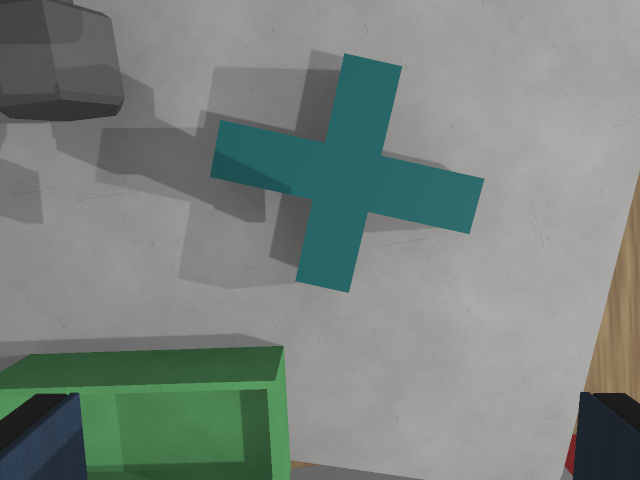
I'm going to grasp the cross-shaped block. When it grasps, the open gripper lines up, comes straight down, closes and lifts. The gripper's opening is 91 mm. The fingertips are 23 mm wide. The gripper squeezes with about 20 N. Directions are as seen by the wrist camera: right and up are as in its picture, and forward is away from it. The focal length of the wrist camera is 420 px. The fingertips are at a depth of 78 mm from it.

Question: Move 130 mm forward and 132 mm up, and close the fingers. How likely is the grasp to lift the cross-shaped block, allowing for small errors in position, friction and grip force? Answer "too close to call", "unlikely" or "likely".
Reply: too close to call

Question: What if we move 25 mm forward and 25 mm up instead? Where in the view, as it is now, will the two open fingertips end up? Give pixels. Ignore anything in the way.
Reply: [141, 297] and [513, 295]

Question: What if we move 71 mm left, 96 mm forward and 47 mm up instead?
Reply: [43, 221] and [261, 220]

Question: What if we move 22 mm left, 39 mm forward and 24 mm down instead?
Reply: [85, 466] and [411, 467]
